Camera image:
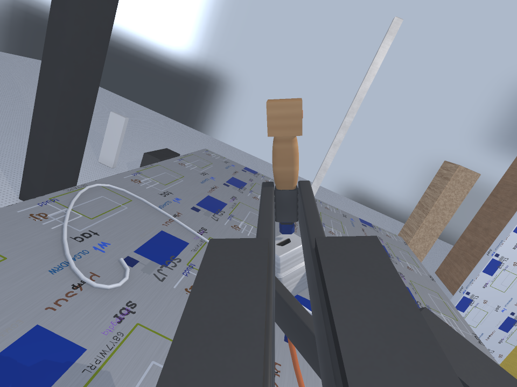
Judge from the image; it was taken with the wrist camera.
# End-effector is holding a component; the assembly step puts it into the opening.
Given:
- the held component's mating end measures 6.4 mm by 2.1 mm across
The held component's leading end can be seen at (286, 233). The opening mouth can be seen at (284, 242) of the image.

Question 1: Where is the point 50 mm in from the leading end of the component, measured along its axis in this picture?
(284, 113)

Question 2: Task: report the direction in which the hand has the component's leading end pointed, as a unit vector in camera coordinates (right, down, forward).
[0.06, 0.91, 0.41]

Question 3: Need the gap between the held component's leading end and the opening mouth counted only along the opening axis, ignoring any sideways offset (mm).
2.4 mm

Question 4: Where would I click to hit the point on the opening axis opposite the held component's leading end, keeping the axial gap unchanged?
(284, 237)

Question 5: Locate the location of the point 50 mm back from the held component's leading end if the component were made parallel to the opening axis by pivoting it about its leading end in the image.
(285, 113)

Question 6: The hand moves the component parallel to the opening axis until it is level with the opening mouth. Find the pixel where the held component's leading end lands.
(286, 237)

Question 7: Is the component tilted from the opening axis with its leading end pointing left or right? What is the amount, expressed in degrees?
Right, 1°

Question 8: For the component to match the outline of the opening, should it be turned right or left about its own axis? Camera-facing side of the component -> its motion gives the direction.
Right

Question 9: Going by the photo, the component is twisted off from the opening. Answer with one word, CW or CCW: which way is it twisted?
CW

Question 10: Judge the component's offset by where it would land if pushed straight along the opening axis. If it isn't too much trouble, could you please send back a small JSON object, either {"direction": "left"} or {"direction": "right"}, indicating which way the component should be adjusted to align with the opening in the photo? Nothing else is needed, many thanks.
{"direction": "left"}

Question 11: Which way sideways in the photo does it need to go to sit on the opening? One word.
left

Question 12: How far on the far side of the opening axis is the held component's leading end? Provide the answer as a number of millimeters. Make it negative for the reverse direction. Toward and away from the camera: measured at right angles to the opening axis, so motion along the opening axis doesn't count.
3.6

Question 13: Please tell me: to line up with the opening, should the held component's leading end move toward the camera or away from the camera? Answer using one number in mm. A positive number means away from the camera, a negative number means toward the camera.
-3.6
